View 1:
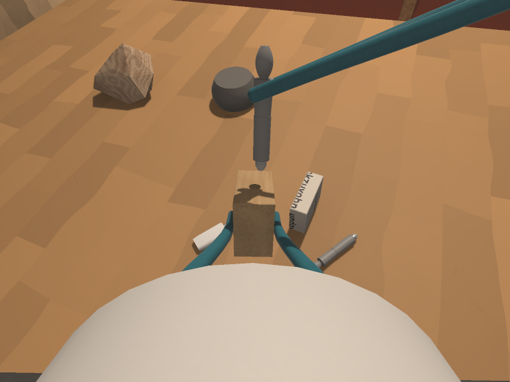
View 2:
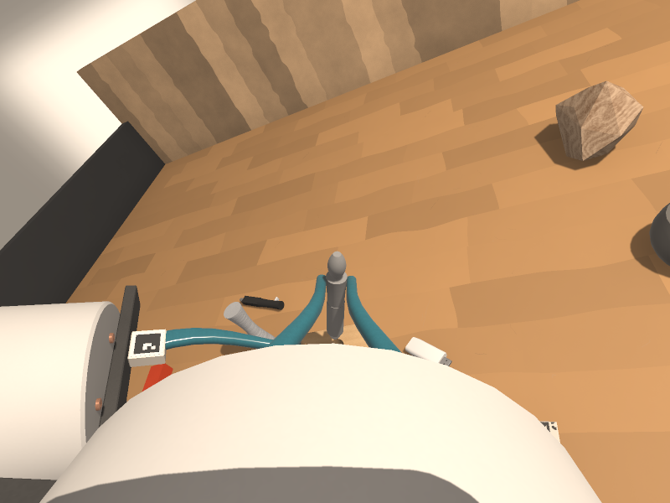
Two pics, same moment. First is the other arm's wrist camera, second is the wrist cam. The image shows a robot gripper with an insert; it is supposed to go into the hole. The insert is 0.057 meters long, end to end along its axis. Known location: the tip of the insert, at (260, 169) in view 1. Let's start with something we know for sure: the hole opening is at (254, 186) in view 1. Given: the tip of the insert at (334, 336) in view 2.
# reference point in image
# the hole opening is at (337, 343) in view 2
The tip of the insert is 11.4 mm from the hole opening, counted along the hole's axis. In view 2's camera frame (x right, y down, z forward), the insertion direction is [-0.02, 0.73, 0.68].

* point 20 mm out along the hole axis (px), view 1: (255, 151)
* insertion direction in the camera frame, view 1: [-0.01, 0.88, 0.48]
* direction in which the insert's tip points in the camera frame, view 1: [-0.02, 0.87, 0.49]
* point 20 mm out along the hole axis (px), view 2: (338, 320)
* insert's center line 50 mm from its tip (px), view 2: (336, 266)
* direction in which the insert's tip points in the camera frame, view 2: [-0.01, 0.72, 0.69]
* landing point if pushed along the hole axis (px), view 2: (334, 349)
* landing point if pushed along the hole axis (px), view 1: (260, 188)
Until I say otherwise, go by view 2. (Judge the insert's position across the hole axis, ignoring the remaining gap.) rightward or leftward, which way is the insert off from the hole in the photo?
leftward
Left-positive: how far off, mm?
2 mm
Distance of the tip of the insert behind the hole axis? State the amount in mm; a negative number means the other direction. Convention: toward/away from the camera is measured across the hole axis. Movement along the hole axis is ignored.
-4
